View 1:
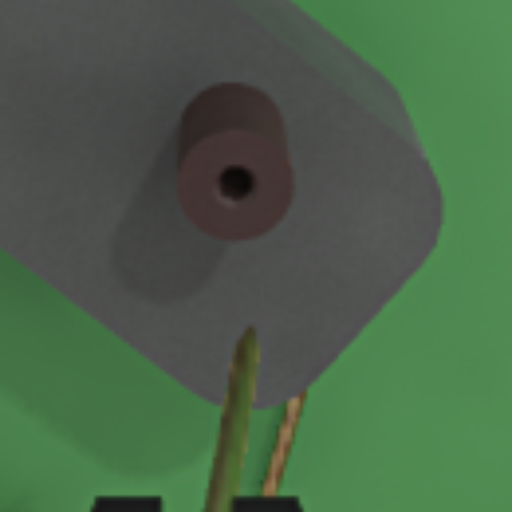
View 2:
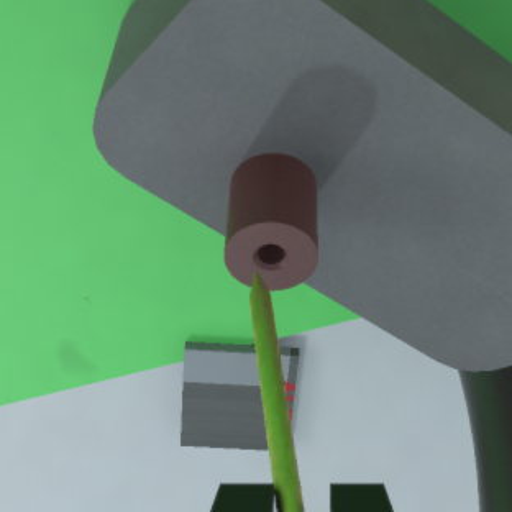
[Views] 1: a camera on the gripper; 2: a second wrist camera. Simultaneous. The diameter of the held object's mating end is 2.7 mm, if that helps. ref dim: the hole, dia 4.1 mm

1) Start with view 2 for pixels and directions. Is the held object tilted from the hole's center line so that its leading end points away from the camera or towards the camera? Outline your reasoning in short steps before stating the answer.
If it were straight, the held object would be seen about 48° from end-on
It's seen about 45° from end-on
Its back end leans 48 - 45 = 3° towards the camera, so its leading end points away from the camera
Answer: Away
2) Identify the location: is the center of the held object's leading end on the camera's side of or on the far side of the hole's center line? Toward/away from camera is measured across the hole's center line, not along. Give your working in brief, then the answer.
View 2: leading end at x=256, y=272, hole at x=271, y=257
View 1: leading end at x=251, y=326, hole at x=235, y=186
Let g be the gap along the axis, d the offset away from view 2's camera, and s the offset to the right in view 2
s ≈ -1.9 mm
In view 2 it looks 1.9 mm out along the axis: 0.73 g + 0.68 d + 0.01 s = 1.9
In view 1 it looks 14.2 mm out along the axis: 0.44 g - 0.89 d - 0.11 s = 14.2
Solving: g = 11.8 mm, d = -9.9 mm
Answer: Camera's side
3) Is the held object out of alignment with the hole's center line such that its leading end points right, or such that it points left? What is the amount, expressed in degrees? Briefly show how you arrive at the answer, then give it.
Leading end at x=256, y=272
30 mm back along its center line: x=288, y=497
If it were straight, that would be at x=243, y=508
The difference has a component of 44.1 px right
At about 10.03 px/mm, that's 44.1 / 10.03 = 4.4 mm
Its back end leans asin(4.4 / 30) = 8° that way, so its leading end points left
Answer: 8 deg left
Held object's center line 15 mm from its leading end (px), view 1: x=234, y=423
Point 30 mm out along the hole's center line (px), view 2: x=263, y=458
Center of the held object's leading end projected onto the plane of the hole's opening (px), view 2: x=260, y=205
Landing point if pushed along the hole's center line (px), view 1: x=246, y=266
